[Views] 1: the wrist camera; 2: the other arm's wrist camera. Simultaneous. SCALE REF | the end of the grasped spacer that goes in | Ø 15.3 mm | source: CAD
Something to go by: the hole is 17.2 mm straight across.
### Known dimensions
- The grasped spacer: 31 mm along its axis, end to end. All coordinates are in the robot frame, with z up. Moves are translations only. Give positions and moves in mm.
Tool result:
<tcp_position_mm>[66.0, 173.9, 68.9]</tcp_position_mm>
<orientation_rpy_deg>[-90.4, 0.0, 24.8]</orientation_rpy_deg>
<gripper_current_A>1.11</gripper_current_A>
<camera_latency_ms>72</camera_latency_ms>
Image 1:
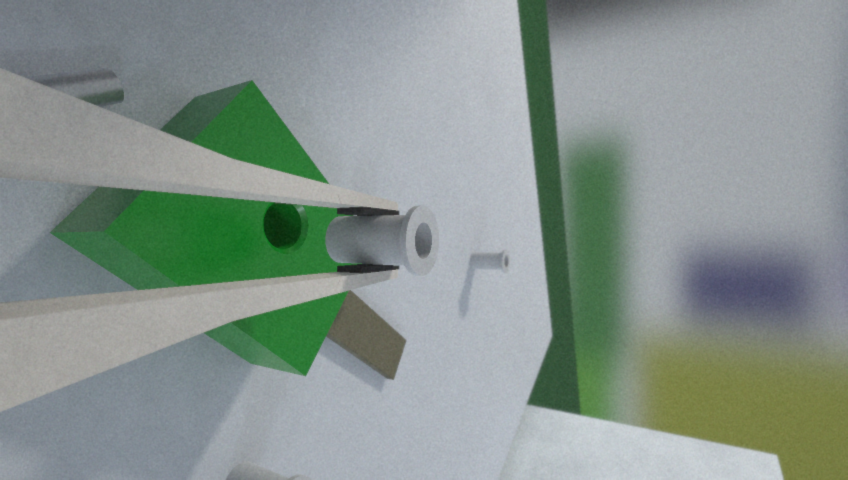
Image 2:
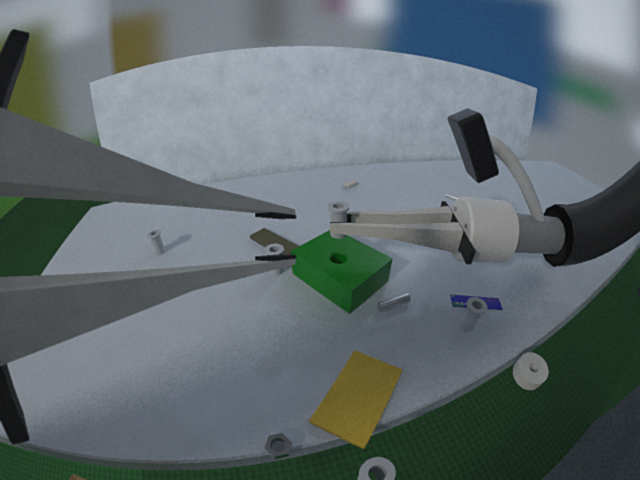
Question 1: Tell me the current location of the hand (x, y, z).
[66.0, 173.9, 68.9]
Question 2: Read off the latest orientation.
[-90.4, 0.0, 24.8]
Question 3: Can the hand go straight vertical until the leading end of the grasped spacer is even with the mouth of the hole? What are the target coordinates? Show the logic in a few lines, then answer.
Now at [66.0, 173.9, 68.9]
Move by [0.0, 0.0, -24.1]
x: 66.0 + 0.0 = 66.0
y: 173.9 + 0.0 = 173.9
z: 68.9 - 24.1 = 44.8
Answer: [66.0, 173.9, 44.8]
